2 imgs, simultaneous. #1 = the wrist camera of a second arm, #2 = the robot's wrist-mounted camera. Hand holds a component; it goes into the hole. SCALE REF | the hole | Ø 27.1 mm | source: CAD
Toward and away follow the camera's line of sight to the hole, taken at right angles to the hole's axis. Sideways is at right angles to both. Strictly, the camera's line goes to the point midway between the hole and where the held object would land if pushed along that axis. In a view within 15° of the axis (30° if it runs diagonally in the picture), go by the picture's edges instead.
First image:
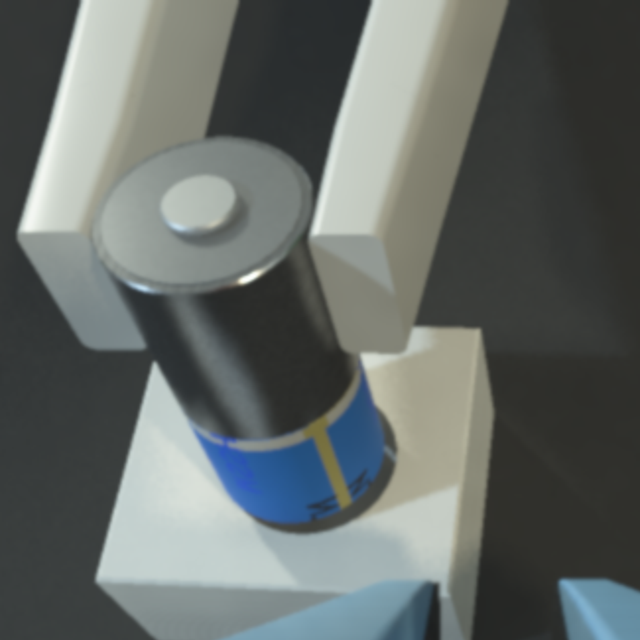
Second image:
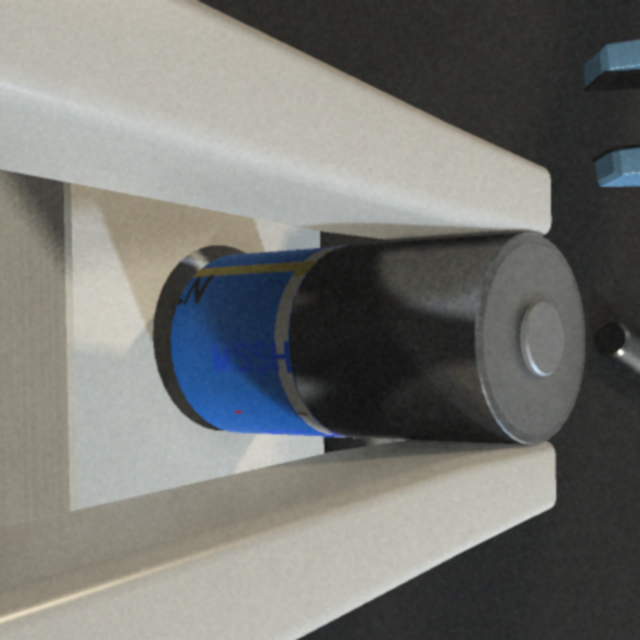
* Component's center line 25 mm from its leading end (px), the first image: x=259, y=349
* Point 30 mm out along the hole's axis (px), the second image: x=399, y=333
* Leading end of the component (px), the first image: x=302, y=453
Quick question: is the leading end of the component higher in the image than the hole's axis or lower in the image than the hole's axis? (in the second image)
Lower
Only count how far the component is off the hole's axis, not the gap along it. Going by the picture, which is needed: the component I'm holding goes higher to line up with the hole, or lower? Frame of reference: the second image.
higher
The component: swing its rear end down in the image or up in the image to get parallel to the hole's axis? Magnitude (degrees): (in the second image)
0 degrees
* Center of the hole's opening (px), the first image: x=312, y=457
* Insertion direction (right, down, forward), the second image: [-0.92, 0.01, 0.40]
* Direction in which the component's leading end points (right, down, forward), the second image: [-0.88, 0.00, 0.47]
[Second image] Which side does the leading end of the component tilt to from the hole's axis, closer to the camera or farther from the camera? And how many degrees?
5 degrees farther
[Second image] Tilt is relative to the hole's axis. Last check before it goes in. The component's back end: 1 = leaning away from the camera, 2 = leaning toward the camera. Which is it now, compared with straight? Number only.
2
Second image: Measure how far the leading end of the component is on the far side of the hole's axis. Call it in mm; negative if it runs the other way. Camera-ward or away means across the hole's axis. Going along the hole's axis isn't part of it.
+0.7
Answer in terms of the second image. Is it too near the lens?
No
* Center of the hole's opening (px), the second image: x=225, y=338
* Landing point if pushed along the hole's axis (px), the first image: x=306, y=461
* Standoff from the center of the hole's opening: 2.6 mm
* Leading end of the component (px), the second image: x=243, y=343
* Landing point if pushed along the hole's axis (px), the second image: x=229, y=344
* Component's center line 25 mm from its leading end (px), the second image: x=377, y=341
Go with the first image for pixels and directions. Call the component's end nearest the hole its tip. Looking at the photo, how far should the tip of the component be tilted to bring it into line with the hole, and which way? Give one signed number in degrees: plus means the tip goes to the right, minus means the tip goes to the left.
2°
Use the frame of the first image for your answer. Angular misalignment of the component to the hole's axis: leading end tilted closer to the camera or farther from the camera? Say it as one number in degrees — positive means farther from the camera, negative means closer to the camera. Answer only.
-4
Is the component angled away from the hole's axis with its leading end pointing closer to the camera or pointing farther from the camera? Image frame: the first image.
Closer
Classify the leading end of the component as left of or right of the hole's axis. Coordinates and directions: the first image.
Left
